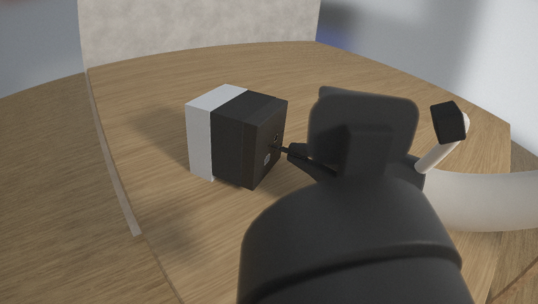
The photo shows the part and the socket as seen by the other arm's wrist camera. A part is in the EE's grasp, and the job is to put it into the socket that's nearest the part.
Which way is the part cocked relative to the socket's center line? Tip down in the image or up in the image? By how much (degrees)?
0°
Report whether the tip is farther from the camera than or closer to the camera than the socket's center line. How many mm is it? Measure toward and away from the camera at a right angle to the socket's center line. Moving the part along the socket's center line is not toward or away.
Can't tell exactly from this view: probably between 2.0 mm closer and 13.0 mm farther. I'd look again from closer, or from another side.
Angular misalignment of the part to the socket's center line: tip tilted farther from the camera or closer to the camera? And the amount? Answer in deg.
Unclear from this view: somewhere between 14° closer and 30° farther. A closer look or another angle would help.
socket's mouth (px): x=268, y=145
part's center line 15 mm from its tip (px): x=283, y=149
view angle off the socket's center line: 72°
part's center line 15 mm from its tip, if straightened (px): x=283, y=149
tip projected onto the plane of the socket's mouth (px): x=269, y=144
